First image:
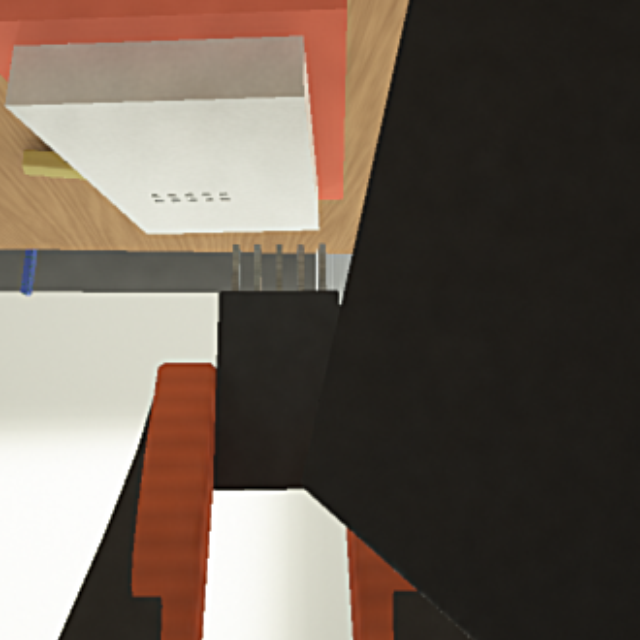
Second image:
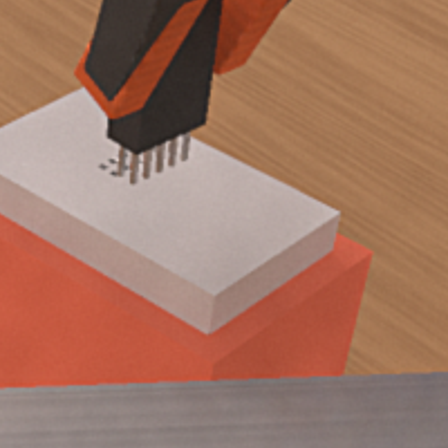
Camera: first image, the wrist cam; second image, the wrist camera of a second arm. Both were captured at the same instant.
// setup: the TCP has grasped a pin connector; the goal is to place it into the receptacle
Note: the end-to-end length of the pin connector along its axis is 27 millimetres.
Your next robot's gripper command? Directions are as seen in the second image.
Twist the pin connector 5 deg anticlockwise, as seen from its back end. Move the pin connector 3.5 mm to the left and 21.3 mm away from the viewer. Then guide it straight in.
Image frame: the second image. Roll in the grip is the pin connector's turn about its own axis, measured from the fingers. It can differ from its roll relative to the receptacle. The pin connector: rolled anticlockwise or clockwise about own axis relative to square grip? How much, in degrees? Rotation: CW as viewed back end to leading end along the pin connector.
0 deg
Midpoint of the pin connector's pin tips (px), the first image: [279, 247]
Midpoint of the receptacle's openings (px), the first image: [190, 197]
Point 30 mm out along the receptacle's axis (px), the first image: [180, 407]
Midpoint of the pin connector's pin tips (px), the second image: [152, 167]
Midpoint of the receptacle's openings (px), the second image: [130, 158]
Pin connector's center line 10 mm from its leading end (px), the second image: [159, 105]
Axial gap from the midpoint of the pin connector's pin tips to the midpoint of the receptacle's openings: 11.8 mm
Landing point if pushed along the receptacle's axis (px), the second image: [144, 235]
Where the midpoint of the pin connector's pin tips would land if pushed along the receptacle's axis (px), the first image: [279, 156]
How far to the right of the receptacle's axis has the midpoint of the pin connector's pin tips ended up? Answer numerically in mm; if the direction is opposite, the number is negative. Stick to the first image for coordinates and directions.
12.0
